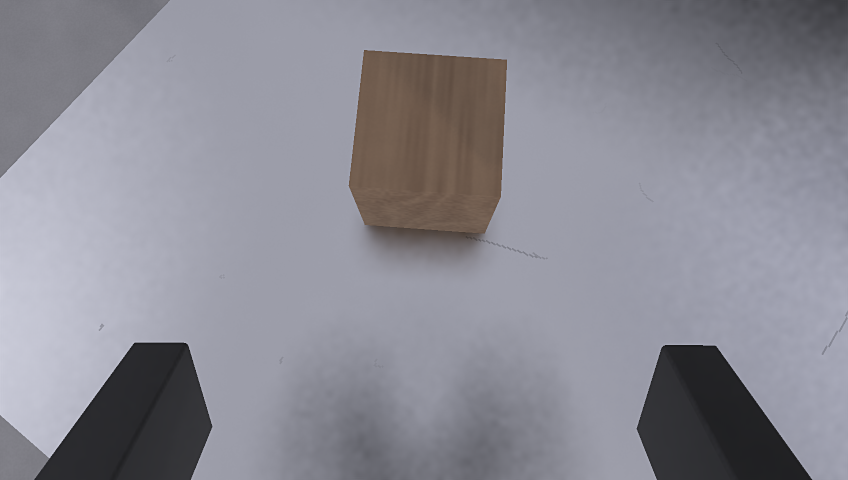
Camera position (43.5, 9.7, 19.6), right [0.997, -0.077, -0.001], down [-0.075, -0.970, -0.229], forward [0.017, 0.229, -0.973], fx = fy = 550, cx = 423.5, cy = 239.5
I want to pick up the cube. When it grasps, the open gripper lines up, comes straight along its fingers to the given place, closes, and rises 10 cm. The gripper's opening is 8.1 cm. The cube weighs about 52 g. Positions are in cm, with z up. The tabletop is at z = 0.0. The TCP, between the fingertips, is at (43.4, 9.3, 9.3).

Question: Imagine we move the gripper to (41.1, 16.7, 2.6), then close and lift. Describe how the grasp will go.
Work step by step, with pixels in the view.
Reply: Open fingertips: (213, 155) and (460, 156)
Their height above the table: 2.6 cm
Way in: a finger hits the cube at (497, 195).
Answer: A finger hits the cube on the way in.
